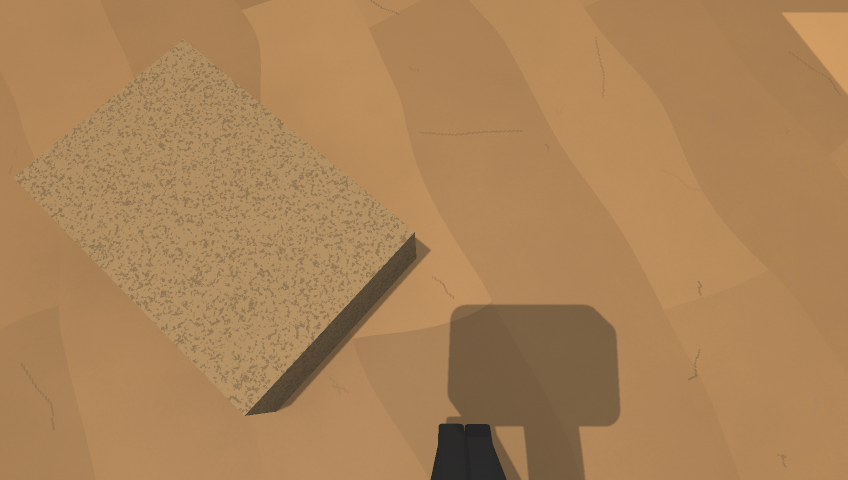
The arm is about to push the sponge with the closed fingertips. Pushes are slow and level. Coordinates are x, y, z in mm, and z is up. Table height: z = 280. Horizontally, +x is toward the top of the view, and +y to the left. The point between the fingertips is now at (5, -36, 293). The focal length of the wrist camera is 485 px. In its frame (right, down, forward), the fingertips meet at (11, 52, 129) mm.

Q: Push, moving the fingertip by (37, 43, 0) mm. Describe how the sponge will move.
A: It slides along with almost no turn.
